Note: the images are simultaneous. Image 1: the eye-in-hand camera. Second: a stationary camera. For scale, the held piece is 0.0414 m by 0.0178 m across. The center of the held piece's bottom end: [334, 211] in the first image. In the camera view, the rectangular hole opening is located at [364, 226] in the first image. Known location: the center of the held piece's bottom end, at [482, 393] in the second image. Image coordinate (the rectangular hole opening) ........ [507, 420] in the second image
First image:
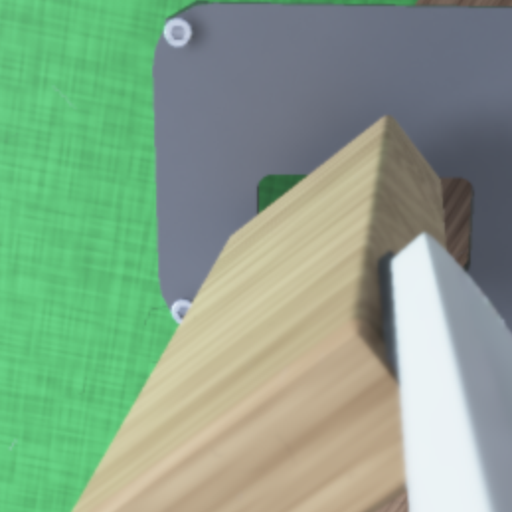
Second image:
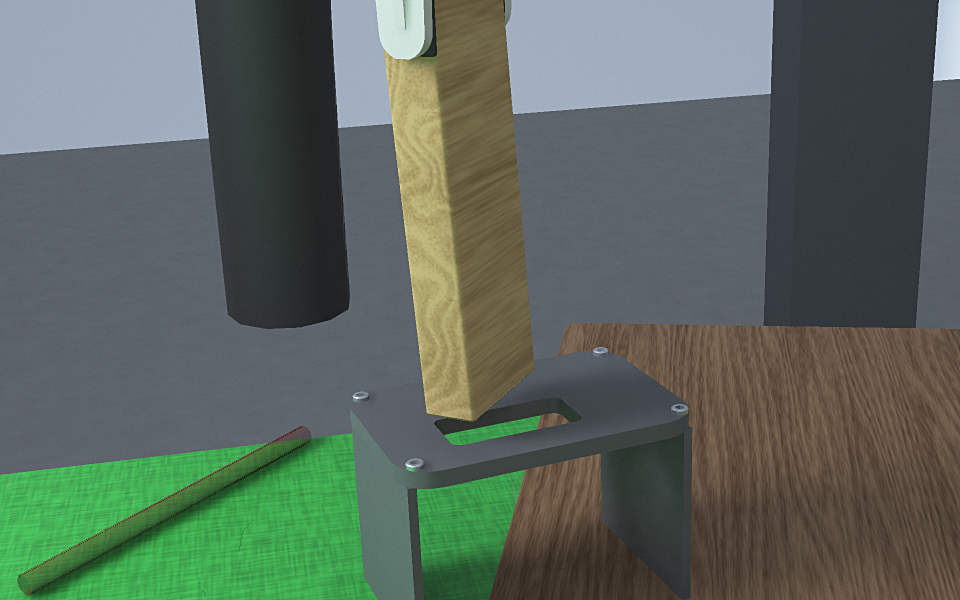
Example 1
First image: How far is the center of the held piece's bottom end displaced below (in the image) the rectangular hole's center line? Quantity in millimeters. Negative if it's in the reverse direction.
-5.0

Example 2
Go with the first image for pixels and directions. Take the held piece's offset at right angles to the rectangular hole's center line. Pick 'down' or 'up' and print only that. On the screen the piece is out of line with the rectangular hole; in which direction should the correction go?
down

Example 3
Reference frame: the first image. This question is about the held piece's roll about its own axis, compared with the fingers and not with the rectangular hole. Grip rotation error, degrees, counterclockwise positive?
-4°

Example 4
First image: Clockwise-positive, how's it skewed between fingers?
+4°

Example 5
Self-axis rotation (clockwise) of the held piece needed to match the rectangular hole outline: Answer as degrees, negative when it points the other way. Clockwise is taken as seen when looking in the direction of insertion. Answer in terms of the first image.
+39

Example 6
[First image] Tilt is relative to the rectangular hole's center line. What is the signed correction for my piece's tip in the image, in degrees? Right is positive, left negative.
-3°

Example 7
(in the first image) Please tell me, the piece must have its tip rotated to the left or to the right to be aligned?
To the left.

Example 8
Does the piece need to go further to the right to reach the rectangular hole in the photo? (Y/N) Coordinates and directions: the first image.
Y

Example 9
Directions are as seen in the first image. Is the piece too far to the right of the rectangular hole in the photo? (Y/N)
N
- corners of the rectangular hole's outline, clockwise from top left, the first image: [257, 174], [474, 177], [469, 277], [257, 274]
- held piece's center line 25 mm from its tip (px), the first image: [325, 240]
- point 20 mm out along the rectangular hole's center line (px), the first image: [366, 249]
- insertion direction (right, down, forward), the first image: [0.02, -0.35, 0.94]
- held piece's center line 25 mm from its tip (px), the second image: [475, 320]
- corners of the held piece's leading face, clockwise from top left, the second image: [430, 415], [490, 366], [531, 372], [473, 422]
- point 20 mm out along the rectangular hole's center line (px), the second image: [505, 362]
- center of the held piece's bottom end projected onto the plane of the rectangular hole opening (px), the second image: [483, 418]
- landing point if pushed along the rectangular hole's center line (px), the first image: [334, 202]
